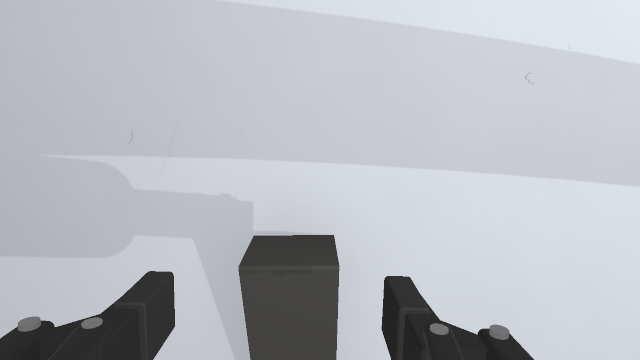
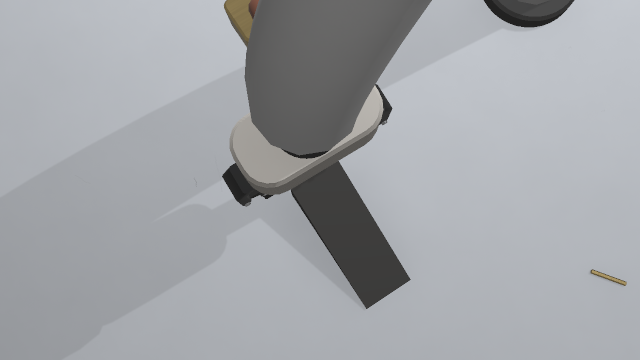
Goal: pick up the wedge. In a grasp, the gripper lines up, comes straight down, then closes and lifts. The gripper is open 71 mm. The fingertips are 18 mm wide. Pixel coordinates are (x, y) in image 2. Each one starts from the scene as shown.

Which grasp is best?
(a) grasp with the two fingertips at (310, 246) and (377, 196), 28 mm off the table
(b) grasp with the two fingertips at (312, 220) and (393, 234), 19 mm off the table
(a)
